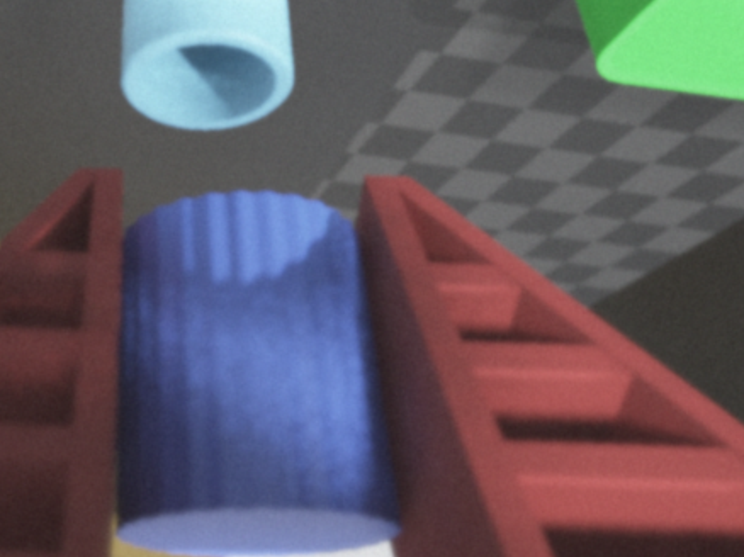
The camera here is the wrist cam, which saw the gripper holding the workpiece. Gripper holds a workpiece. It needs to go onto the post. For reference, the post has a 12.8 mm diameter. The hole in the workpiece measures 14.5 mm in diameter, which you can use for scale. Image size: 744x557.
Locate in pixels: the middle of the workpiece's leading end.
[236, 247]
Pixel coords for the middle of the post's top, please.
[206, 85]
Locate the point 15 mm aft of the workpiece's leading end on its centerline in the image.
[250, 449]
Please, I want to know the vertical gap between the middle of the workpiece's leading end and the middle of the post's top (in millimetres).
8.8
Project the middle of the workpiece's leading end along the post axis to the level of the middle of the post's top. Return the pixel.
[231, 150]
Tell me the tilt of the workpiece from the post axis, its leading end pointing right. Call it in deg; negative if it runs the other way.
-1.2
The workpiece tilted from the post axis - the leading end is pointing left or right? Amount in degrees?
1.2° left
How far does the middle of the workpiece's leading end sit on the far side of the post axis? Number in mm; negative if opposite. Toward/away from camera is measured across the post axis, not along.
9.6
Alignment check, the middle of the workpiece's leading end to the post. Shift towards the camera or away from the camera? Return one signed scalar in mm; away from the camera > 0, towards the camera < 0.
-9.6
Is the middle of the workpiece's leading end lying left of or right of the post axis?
right
